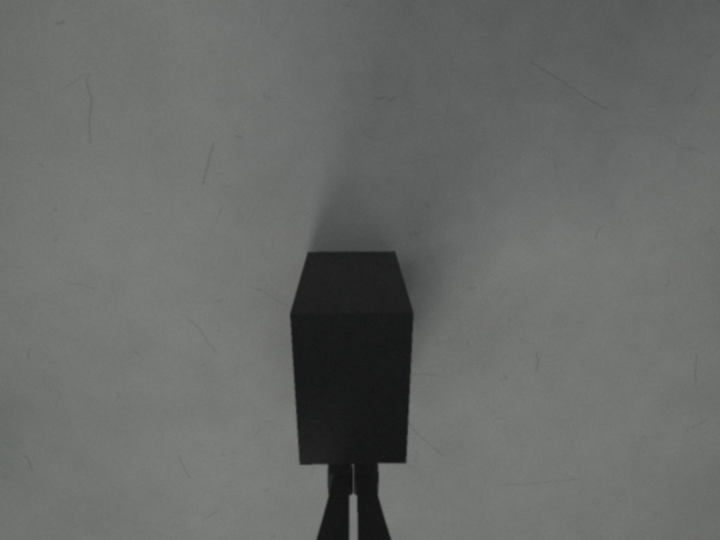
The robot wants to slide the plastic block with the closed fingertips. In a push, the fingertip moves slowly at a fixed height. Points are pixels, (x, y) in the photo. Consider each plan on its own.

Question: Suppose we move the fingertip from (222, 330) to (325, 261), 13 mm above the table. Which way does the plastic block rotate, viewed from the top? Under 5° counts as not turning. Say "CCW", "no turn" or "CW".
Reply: CW

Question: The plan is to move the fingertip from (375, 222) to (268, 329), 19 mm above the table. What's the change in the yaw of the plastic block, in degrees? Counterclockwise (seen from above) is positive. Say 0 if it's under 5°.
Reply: 36

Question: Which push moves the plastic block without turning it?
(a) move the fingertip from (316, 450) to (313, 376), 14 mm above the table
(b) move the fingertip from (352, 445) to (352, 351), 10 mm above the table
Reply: (b)

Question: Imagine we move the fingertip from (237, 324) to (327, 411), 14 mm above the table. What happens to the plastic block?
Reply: It slides, and turns counterclockwise by about 25° (seen from above).

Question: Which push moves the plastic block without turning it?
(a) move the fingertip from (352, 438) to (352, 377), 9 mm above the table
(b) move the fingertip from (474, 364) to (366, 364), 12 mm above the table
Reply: (a)
